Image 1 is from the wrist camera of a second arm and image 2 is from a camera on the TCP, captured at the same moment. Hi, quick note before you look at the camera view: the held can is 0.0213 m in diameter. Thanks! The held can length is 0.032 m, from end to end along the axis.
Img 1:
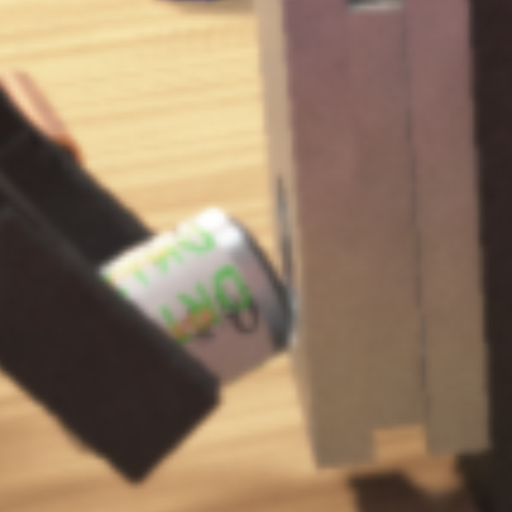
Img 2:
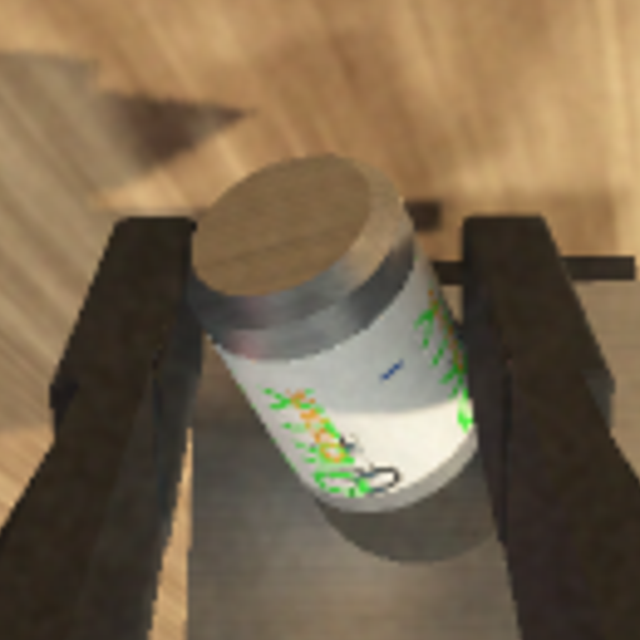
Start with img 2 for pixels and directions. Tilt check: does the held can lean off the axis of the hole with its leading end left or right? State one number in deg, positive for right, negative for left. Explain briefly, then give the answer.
Leading end at (394, 435)
30 mm back along its center line: (287, 236)
If it were straight, that would be at (396, 309)
The difference has a component of 114.7 px left
At about 11.47 px/mm, that's 114.7 / 11.47 = 10.0 mm
Its tail end leans asin(10.0 / 30) = 19° that way, so its leading end points right
So: 19
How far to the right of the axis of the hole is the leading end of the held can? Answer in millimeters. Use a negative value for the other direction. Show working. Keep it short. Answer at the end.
Leading end at (394, 435), hole at (415, 454)
Gap along the axis ≈ 3.8 mm
Pushed straight in, it lands at (394, 448)
Its miss has a component of 21.1 px left
Scale that way ≈ 9.48 px/mm
Offset = 21.1 / 9.48 = 2.2 mm
So: -2.2
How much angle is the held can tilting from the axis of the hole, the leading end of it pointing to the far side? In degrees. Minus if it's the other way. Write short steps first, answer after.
Leading end at (394, 435)
30 mm back along its center line: (287, 236)
If it were straight, that would be at (396, 309)
The difference has a component of 84.7 px to the far side
At about 10.23 px/mm, that's 84.7 / 10.23 = 8.3 mm
Its tail end leans asin(8.3 / 30) = 16° that way, so its leading end points to the near side
So: -16
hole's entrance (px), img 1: (287, 259)
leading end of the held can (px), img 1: (260, 274)
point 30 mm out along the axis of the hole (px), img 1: (60, 283)
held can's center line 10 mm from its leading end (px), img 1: (195, 310)
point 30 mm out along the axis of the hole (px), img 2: (421, 336)
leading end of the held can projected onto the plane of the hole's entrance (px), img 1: (289, 271)
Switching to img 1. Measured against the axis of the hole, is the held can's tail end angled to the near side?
yes
